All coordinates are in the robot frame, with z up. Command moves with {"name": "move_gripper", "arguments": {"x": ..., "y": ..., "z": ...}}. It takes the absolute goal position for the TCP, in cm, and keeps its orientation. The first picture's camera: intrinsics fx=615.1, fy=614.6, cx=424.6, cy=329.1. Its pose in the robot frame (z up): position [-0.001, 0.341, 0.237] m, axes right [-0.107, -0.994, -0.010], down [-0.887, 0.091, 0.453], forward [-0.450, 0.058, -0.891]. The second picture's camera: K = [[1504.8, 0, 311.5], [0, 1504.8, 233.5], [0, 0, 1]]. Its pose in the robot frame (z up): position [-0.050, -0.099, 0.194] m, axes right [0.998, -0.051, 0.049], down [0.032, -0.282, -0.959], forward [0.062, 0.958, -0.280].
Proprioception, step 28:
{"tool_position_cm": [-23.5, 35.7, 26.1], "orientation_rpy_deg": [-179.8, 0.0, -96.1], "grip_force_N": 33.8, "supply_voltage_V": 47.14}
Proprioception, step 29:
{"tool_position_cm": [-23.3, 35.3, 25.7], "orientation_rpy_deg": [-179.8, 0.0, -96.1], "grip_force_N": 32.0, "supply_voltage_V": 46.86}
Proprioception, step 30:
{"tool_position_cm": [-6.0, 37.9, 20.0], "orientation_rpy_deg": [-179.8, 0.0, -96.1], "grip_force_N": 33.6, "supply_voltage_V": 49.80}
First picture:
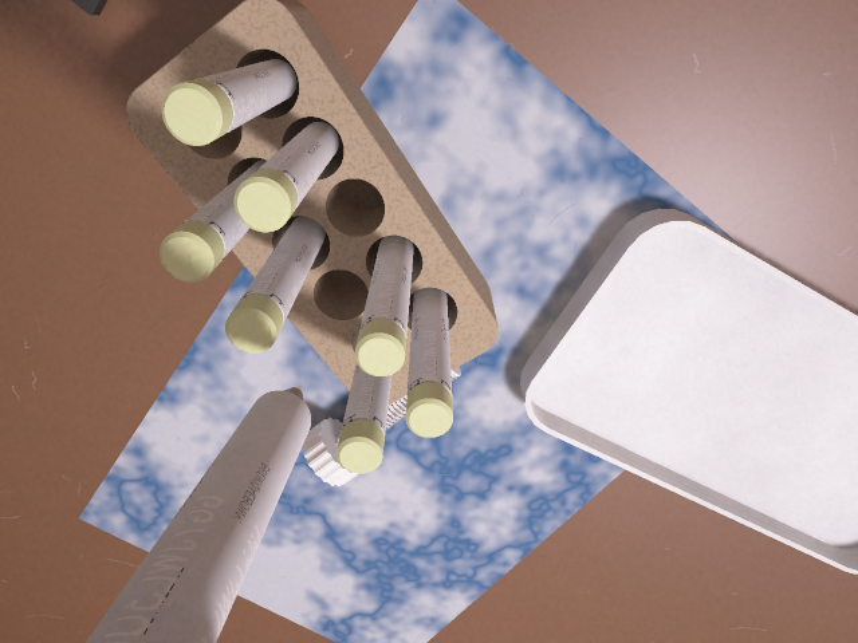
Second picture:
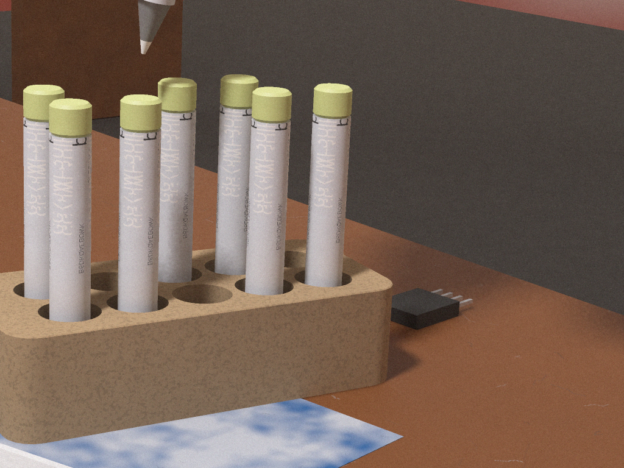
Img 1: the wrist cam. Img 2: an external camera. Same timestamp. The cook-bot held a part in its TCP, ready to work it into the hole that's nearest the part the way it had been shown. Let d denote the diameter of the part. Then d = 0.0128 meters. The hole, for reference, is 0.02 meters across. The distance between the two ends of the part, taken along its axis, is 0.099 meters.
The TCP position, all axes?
[-6.0, 37.9, 20.0]
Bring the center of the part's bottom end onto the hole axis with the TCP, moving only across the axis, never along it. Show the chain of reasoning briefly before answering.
Now at [-6.0, 37.9, 20.0]
Move by [-1.0, 0.2, 0.0]
x: -6.0 - 1.0 = -7.0
y: 37.9 + 0.2 = 38.1
z: 20.0 + 0.0 = 20.0
Answer: {"name": "move_gripper", "arguments": {"x": -7.0, "y": 38.1, "z": 20.0}}
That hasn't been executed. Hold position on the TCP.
{"name": "move_gripper", "arguments": {"x": -6.0, "y": 37.9, "z": 20.0}}
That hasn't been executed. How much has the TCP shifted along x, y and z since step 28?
[17.5, 2.2, -6.1]
